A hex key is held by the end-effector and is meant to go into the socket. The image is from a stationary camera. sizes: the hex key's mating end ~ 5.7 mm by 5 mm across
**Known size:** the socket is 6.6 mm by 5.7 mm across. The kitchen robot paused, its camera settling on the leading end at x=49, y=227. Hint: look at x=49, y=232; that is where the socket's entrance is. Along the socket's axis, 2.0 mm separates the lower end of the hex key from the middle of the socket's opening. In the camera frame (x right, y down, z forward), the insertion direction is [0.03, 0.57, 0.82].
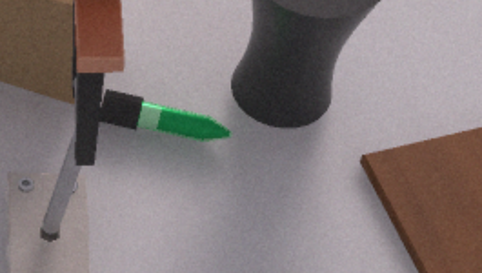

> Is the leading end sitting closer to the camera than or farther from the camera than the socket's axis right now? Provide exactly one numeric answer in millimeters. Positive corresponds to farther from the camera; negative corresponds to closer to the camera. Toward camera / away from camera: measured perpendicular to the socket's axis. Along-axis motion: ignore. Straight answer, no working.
+1
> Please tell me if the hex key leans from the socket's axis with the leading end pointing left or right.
left
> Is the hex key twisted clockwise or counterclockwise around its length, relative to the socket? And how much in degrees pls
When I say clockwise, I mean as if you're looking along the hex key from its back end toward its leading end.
Unclear from this view: probably between 7° clockwise and 22° counterclockwise. I'd look again from closer, or from another side.
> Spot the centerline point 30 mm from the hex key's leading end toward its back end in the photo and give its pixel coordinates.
x=68, y=174
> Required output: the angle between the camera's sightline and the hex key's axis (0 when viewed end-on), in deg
36°
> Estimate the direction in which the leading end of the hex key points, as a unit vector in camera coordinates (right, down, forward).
[-0.07, 0.57, 0.82]
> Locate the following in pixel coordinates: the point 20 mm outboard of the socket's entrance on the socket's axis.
x=55, y=197
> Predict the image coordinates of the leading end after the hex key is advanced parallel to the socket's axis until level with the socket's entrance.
x=49, y=231
